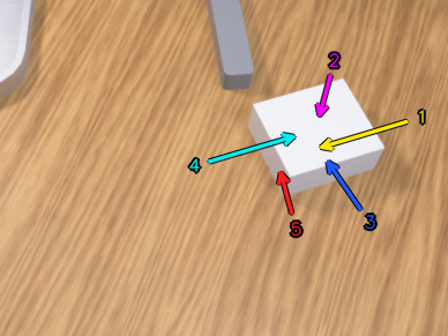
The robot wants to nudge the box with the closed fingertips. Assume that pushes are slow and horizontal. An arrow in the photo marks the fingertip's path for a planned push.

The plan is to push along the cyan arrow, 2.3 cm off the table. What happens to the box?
It slides along with almost no turn.
